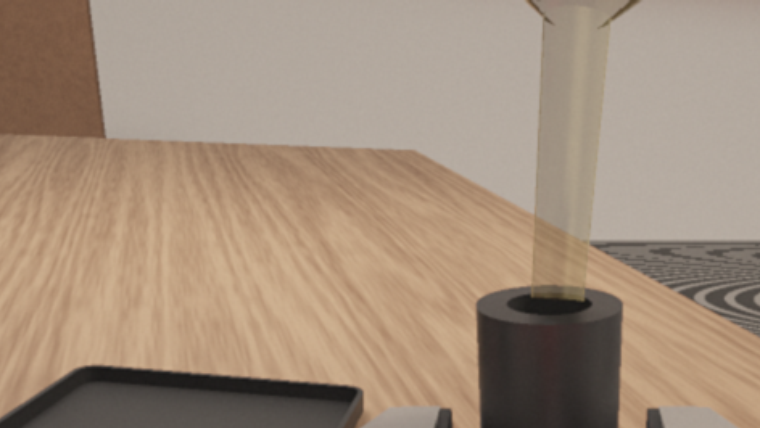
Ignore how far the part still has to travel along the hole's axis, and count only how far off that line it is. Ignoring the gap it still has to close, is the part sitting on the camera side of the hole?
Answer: Yes

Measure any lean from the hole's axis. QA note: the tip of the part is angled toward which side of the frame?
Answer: Left

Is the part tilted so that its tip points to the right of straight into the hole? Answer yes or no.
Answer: no

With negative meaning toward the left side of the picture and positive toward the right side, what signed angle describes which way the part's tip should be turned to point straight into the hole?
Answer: +4°

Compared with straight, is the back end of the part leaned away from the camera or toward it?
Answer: Away from the camera
